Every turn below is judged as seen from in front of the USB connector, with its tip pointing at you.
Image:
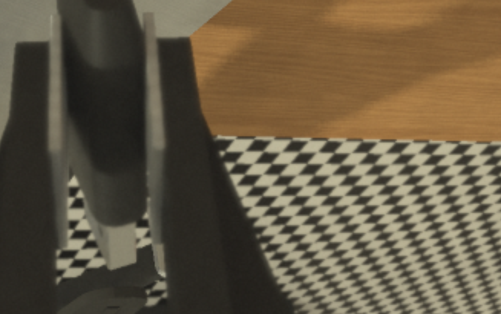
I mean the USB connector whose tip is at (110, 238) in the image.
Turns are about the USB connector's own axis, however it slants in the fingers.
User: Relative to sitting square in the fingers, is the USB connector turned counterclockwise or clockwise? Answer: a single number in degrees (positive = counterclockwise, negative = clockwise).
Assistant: -18

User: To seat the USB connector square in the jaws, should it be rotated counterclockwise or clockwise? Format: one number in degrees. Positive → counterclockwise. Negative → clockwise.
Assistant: 18

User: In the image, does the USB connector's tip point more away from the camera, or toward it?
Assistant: away
